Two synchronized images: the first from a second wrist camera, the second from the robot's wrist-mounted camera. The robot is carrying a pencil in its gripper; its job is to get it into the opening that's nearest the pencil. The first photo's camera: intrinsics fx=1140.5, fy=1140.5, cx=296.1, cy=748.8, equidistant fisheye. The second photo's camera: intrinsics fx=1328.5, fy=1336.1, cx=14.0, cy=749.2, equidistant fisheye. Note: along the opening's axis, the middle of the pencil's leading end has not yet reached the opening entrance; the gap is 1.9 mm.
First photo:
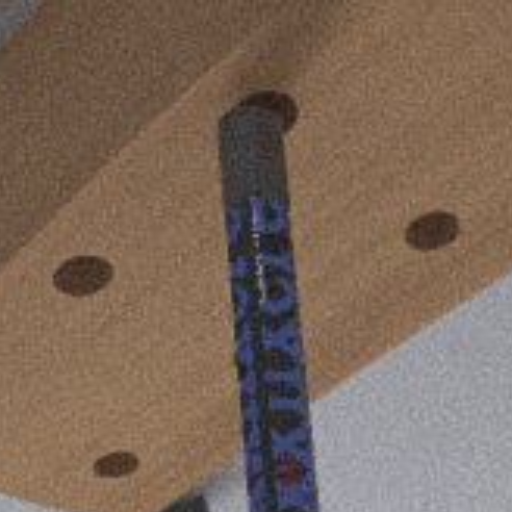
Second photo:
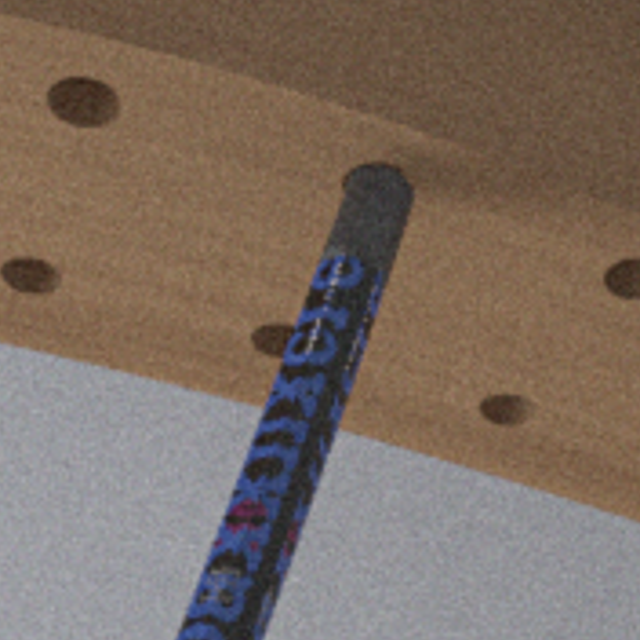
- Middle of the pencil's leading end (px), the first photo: [248, 118]
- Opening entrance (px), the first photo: [265, 116]
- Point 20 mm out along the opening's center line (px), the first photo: [302, 237]
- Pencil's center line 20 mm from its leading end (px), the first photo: [262, 266]
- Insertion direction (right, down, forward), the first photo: [-0.20, -0.93, 0.29]
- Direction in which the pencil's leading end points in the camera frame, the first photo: [-0.09, -0.99, 0.12]
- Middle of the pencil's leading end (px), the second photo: [384, 183]
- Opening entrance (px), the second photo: [378, 186]
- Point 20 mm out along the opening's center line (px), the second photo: [372, 335]
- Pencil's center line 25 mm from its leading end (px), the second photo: [320, 366]
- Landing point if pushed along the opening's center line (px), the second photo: [384, 170]
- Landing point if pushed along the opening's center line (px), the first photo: [245, 108]

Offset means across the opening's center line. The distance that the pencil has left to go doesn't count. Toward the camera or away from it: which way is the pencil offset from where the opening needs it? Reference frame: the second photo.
Toward

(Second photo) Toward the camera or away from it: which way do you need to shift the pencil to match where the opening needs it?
Away

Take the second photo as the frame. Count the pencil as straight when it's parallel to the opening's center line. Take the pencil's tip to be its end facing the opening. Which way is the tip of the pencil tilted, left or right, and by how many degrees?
Right, 12.5 degrees

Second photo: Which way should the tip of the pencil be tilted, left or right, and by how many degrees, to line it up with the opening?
Left, 12.5 degrees

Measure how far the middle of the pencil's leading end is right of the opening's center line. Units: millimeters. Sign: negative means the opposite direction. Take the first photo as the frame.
-2
